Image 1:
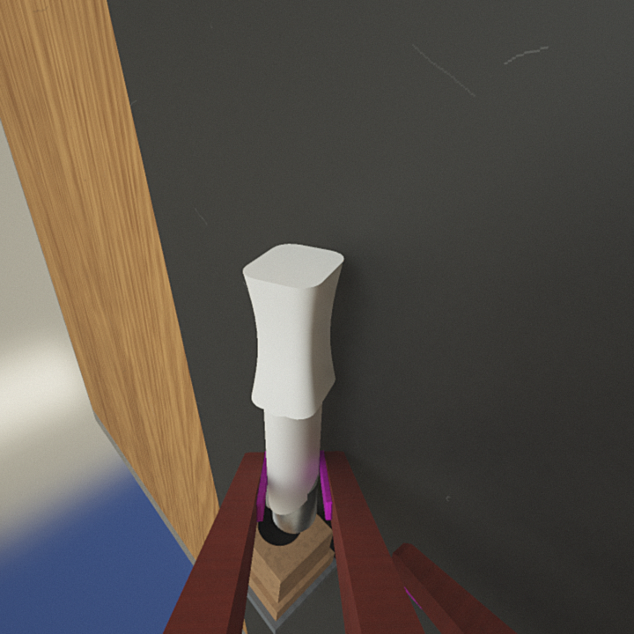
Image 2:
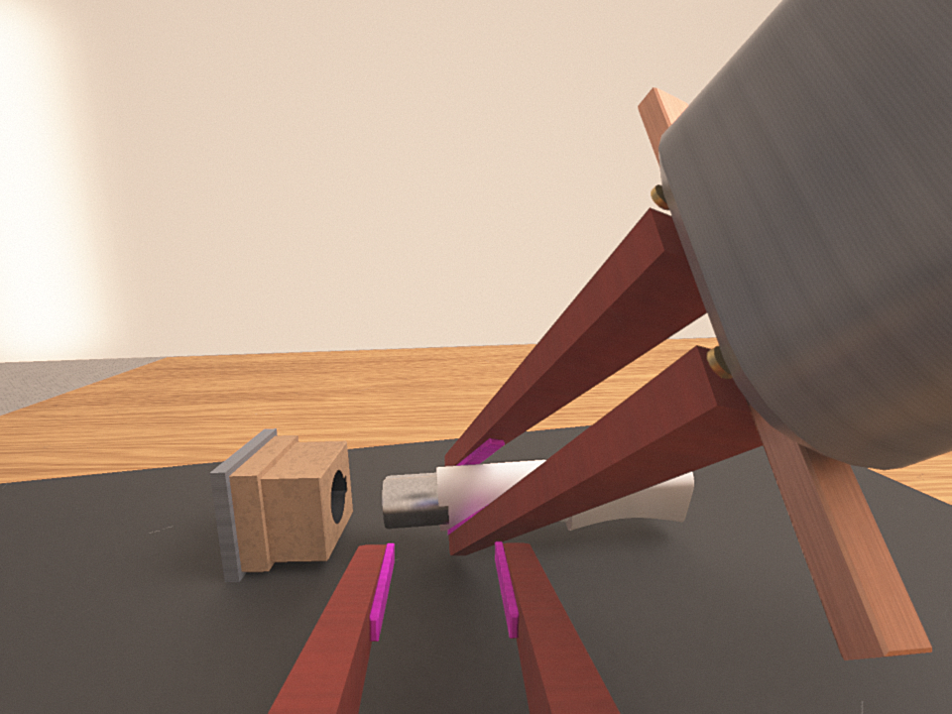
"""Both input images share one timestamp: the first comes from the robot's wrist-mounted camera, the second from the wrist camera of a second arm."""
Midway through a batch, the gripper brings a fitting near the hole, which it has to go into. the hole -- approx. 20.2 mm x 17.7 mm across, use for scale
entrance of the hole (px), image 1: (280, 522)
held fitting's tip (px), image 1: (294, 513)
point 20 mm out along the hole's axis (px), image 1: (283, 494)
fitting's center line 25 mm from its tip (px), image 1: (294, 466)
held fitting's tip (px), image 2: (384, 503)
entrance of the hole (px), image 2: (338, 496)
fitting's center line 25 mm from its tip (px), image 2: (462, 498)
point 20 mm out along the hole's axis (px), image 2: (397, 495)
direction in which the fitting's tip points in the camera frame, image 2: [-1.00, 0.05, -0.07]
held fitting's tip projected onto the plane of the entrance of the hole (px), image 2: (332, 504)
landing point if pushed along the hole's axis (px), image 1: (291, 536)
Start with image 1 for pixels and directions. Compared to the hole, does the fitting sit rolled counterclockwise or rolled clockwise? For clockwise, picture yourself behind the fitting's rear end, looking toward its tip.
counterclockwise
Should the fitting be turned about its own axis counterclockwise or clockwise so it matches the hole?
clockwise
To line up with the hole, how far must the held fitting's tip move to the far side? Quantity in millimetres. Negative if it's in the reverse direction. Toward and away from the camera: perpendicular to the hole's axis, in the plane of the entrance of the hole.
5
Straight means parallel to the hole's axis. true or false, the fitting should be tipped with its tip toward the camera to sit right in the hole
false
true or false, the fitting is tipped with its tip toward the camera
true
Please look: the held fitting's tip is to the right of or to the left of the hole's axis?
right
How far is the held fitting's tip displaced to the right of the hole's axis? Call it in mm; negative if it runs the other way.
5
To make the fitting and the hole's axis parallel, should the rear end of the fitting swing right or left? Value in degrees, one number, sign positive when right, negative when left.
5
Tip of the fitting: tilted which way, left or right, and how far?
5° to the right
